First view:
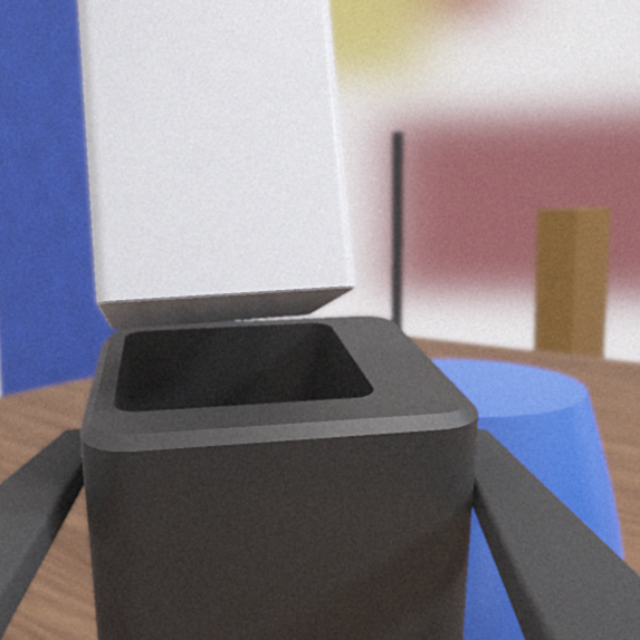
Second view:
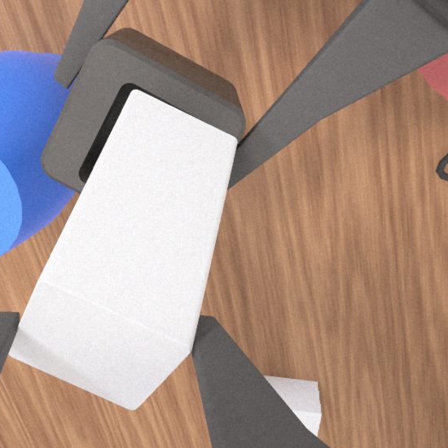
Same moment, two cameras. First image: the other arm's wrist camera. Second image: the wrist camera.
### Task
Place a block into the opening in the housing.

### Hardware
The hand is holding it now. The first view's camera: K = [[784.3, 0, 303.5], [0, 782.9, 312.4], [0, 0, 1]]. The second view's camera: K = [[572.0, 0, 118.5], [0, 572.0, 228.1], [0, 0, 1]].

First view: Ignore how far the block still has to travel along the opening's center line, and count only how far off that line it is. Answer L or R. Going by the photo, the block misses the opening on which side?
L
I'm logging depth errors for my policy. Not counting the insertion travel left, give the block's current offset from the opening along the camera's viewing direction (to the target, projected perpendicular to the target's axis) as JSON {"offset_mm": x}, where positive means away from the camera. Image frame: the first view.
{"offset_mm": -5.9}
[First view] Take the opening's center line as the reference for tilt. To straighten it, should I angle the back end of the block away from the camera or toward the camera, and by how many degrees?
Toward the camera, 22 degrees
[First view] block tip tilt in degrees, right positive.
3
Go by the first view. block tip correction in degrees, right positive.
-3
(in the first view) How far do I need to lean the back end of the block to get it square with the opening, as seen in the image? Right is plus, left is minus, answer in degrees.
3°
